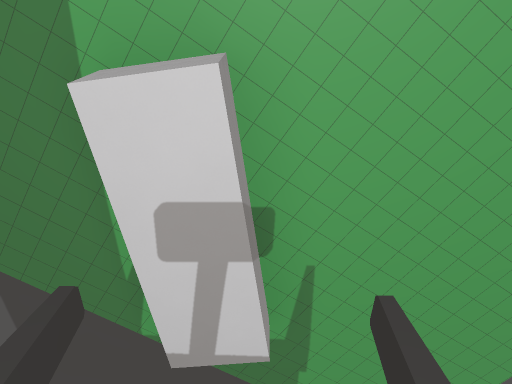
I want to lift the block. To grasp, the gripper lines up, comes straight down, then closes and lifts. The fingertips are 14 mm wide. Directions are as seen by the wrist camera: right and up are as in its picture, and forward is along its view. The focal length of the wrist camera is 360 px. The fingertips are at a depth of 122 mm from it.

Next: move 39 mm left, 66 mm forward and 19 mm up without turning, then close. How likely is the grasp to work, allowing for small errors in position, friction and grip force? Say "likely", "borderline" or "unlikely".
likely

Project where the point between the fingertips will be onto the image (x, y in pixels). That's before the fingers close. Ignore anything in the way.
(162, 227)

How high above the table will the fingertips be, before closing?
23 mm

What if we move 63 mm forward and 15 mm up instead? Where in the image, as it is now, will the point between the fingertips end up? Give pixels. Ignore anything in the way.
(236, 237)
